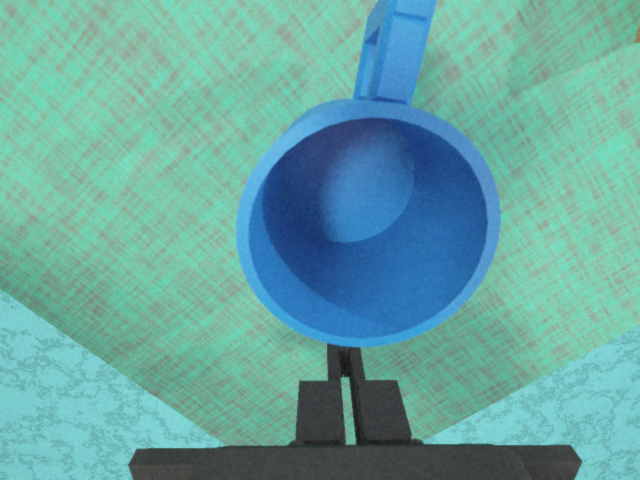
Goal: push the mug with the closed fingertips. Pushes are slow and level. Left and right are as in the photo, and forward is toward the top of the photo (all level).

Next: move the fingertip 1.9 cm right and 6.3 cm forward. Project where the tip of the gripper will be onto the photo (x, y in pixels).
(394, 213)

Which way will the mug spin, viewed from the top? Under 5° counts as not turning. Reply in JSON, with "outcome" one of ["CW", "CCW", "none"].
{"outcome": "CCW"}

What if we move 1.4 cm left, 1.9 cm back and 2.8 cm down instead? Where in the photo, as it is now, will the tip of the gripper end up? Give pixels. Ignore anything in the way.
(312, 335)

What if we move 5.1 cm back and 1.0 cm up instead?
(340, 435)

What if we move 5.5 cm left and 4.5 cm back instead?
(233, 411)
